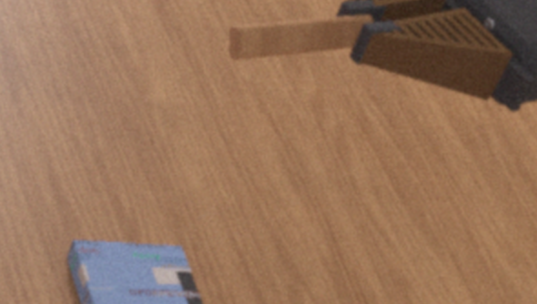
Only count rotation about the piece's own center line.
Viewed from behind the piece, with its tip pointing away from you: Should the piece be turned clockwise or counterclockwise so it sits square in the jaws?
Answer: Counterclockwise
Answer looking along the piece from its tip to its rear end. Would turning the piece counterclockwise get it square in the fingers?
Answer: No
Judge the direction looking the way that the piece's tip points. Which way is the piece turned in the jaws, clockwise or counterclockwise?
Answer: Clockwise
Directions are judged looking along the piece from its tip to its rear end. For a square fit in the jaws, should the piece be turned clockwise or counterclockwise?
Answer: Clockwise
